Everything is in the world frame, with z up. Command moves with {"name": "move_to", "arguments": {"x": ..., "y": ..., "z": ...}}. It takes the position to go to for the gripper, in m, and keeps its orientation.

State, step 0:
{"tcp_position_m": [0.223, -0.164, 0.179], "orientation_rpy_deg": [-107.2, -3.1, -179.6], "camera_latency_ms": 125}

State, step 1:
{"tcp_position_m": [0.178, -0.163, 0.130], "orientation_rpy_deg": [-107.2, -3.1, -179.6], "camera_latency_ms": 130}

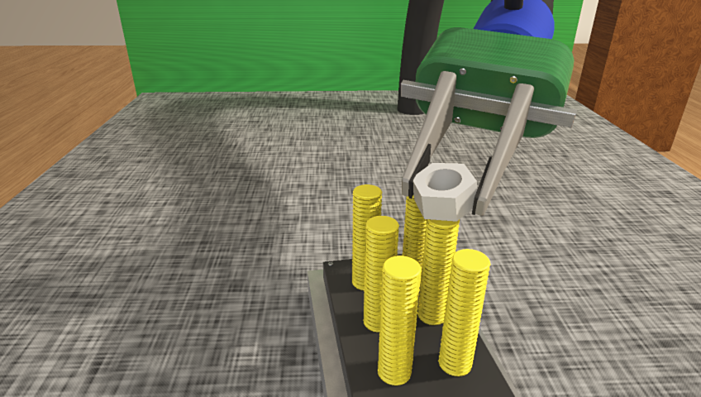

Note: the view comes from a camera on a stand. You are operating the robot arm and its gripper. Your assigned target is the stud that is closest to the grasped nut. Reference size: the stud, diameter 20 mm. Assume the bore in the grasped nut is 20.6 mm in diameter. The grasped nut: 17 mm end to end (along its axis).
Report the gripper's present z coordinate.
0.130
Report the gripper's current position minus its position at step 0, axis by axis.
[-0.045, 0.001, -0.049]
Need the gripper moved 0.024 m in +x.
{"name": "move_to", "arguments": {"x": 0.202, "y": -0.163, "z": 0.130}}
